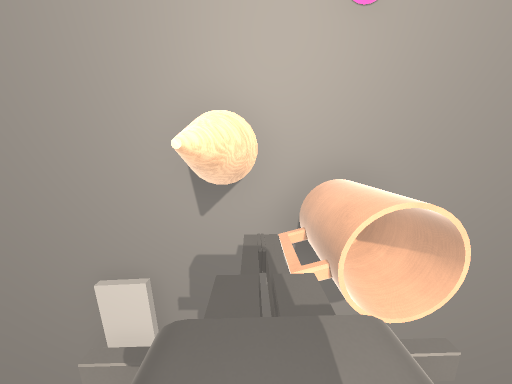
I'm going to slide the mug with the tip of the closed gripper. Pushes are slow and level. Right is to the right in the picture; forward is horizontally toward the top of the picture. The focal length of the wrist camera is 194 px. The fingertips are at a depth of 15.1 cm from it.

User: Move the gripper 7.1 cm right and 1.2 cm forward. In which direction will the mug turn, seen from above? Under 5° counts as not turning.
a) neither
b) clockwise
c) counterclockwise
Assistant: b

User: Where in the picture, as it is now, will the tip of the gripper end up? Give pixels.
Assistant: (351, 228)

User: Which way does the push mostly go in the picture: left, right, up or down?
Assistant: right

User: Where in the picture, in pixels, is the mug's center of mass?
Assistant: (349, 232)

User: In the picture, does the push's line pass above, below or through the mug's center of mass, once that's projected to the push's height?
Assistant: Above it
